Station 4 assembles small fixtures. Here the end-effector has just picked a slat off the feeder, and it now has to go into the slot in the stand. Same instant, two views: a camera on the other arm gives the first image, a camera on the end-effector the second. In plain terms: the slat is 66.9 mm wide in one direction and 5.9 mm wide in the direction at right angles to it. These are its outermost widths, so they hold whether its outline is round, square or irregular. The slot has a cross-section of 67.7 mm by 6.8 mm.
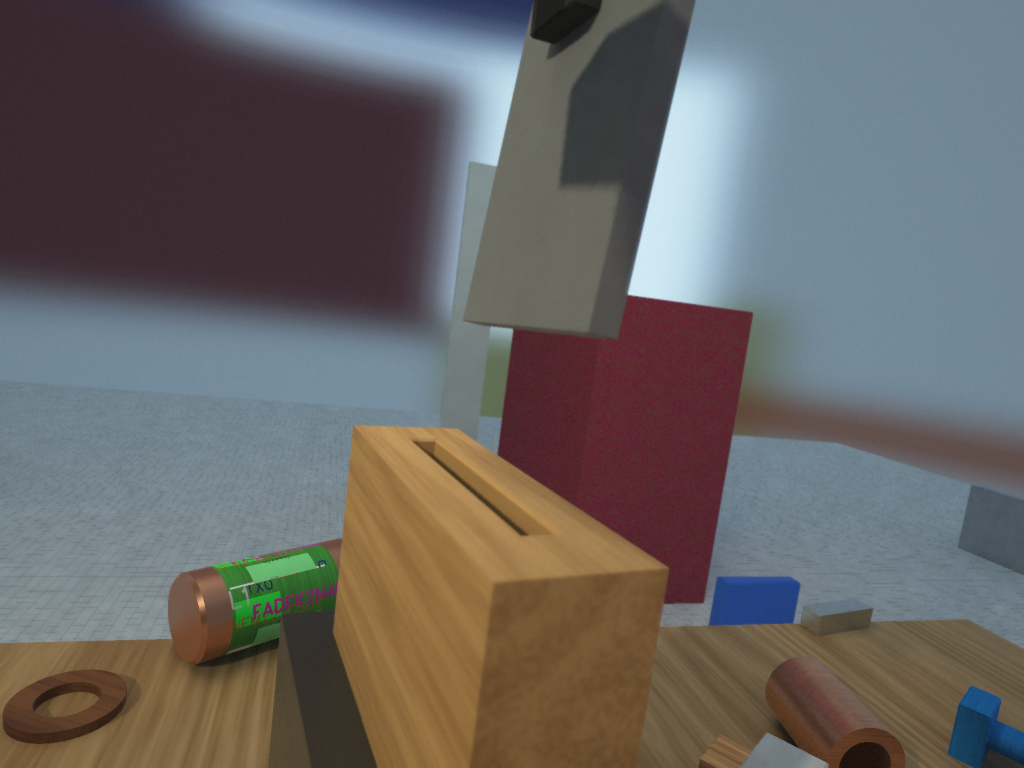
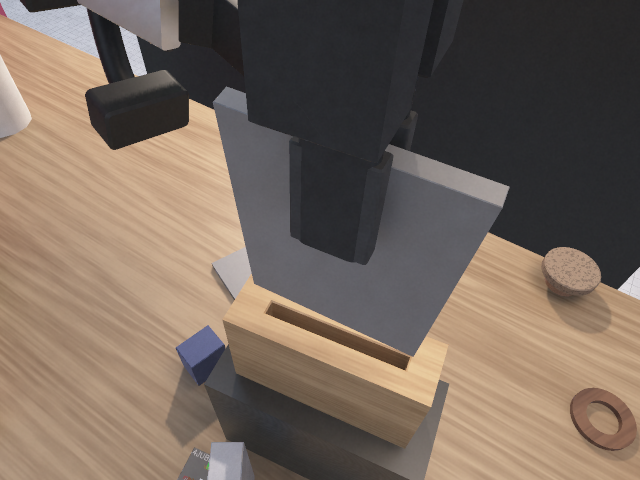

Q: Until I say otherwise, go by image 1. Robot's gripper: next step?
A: Swing the slat's top 5.5° left and 4.6° closer to the camera, pivoting on its lower end. Roll it 2.5° counterclockwise, as seen from its top. Shift the slat 8 mm left and 4 mm closer to the camera. Then push it straight in.
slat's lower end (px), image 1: (523,328)
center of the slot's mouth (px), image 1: (469,475)
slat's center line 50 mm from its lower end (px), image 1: (574,101)
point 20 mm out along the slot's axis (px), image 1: (480,385)
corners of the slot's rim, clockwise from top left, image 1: (411,438), (435,439), (557,532), (523,534)
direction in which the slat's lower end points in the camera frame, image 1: [-0.22, 0.97, 0.04]
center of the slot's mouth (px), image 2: (335,334)
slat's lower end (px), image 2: (333,312)
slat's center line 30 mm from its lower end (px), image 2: (337,276)
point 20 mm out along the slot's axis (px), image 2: (338,311)
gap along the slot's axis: 33 mm
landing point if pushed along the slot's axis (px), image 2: (329,350)
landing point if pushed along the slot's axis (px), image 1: (504,475)
